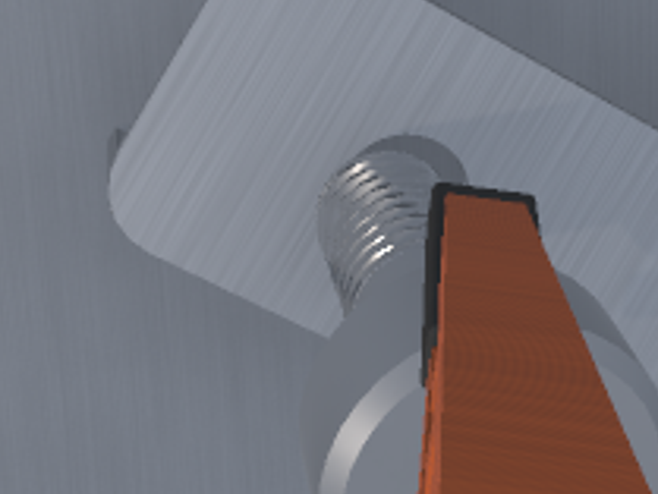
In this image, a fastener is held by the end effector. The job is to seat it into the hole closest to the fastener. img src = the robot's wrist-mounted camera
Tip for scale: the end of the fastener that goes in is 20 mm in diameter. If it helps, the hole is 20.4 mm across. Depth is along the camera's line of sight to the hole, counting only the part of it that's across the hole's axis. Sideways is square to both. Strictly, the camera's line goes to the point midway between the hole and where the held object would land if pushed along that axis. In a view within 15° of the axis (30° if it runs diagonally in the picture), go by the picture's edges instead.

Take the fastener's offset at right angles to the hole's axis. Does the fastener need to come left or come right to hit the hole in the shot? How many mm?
Right, 3 mm

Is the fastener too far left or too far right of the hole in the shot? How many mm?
Left, 3 mm

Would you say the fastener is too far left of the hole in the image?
Yes

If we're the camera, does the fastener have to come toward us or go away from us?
away from us

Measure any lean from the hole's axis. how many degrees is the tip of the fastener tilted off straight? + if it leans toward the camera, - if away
+6°

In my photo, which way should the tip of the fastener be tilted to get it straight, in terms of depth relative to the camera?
Away from the camera

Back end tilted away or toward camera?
away
